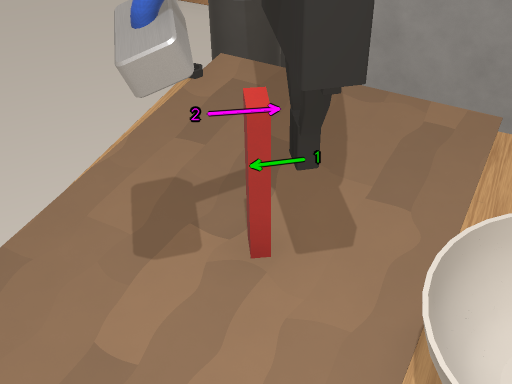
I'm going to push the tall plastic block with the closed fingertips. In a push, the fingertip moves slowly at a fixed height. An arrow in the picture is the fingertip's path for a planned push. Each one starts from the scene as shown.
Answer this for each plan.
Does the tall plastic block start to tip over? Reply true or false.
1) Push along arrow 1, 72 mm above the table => true
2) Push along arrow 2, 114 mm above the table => true
